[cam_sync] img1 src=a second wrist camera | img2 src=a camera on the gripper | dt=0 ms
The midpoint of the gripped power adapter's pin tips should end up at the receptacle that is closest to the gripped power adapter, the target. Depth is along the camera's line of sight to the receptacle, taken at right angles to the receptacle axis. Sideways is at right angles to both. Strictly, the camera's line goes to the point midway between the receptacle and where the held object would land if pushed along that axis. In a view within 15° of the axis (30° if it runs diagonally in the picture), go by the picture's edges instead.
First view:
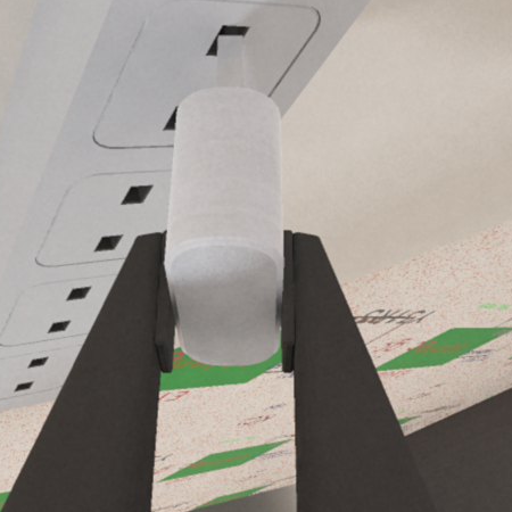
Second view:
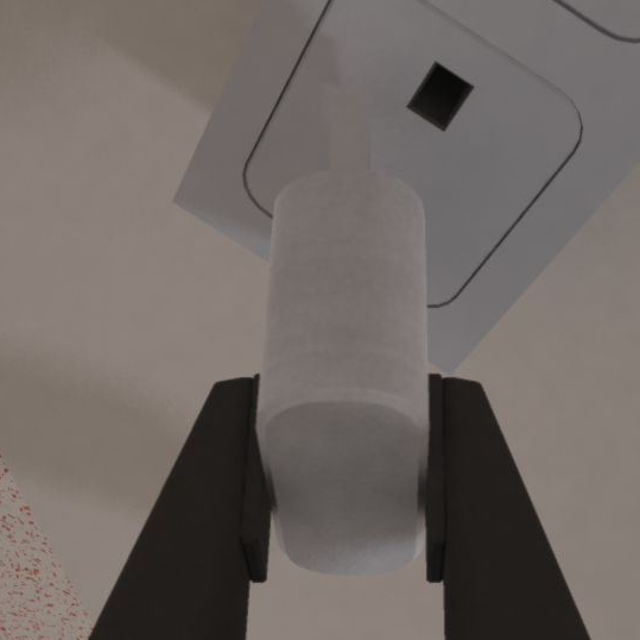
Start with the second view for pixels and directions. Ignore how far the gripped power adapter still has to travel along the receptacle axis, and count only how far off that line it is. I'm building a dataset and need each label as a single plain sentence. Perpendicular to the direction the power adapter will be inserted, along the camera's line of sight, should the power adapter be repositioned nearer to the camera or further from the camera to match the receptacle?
It should be repositioned nearer to the camera.
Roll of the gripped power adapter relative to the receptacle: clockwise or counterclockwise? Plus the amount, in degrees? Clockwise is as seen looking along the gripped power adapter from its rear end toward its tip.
counterclockwise, 25°
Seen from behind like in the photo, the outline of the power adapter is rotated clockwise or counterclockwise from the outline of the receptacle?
counterclockwise
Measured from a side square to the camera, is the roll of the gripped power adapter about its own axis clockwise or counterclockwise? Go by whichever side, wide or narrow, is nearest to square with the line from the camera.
counterclockwise
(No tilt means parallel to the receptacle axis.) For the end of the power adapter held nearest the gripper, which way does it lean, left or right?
right
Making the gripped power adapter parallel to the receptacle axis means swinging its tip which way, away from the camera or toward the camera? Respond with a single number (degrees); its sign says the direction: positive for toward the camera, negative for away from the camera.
-2
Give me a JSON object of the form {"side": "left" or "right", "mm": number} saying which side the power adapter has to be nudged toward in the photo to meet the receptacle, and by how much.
{"side": "right", "mm": 3}
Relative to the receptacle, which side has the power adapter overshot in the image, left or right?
Left
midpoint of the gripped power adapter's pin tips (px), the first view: [232, 94]
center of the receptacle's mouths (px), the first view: [203, 82]
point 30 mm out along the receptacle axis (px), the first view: [257, 225]
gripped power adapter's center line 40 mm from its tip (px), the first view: [227, 291]
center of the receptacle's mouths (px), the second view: [399, 159]
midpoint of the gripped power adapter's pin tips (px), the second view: [355, 179]
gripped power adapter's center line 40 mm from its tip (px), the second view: [347, 466]
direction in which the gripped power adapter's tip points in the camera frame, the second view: [0.00, -0.81, 0.58]
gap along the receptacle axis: 5 mm
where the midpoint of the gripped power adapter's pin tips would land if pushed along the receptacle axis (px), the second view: [368, 158]
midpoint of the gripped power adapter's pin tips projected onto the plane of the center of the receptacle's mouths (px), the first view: [224, 73]
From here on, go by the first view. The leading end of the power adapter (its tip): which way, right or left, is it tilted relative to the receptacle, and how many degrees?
Right, 17°
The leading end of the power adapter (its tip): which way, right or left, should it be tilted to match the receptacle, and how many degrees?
Left, 17°
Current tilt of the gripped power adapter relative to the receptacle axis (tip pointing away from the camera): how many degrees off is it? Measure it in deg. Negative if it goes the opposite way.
14
